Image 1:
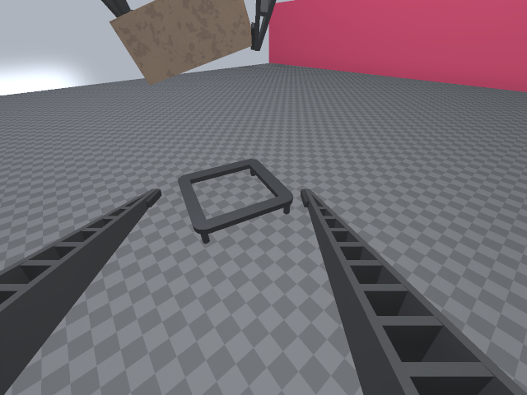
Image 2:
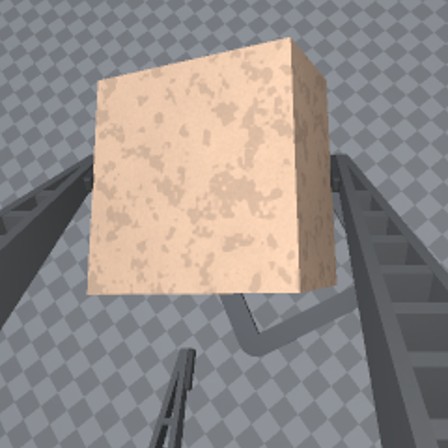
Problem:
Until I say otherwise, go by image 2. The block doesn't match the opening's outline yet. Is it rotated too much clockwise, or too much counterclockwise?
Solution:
It's rotated too much clockwise.

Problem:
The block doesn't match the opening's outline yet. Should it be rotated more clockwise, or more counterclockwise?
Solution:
It should be rotated more counterclockwise.

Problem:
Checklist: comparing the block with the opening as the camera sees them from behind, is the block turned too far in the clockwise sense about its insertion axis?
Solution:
Yes

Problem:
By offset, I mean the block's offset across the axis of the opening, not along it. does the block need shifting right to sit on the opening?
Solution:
yes

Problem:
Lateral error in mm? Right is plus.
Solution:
-4.7 mm

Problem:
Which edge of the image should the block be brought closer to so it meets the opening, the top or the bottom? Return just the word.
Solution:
bottom

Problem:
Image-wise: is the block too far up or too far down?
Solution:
Too far up

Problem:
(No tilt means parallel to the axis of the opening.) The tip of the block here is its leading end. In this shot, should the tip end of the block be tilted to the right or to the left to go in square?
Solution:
It should be tilted to the left.

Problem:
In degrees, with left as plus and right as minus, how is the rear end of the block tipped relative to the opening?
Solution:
+16.2°

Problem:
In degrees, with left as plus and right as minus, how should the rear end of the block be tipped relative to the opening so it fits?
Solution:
-16.2°

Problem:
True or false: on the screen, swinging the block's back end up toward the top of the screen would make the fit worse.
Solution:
False
